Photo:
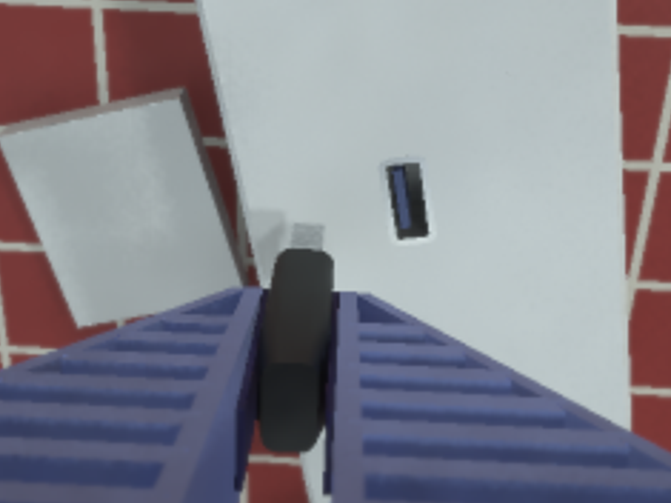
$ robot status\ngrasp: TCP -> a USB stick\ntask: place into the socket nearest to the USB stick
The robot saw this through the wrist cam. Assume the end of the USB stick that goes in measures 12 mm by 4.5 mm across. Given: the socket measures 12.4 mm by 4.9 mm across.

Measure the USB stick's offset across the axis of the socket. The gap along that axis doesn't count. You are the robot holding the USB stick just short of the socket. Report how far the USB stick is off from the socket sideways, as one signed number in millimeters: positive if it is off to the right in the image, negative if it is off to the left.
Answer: -13.9 mm
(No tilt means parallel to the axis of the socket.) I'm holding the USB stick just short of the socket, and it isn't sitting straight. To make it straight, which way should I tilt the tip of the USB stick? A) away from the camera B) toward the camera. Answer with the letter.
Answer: B
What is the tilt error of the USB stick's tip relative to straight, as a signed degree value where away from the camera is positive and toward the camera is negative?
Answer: +9°
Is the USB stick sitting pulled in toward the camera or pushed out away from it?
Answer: Pushed out away from the camera, 7.3 mm.
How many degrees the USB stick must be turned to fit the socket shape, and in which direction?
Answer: 11° counterclockwise
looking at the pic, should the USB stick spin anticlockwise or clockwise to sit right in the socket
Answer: anticlockwise
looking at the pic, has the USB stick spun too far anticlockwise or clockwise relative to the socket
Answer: clockwise
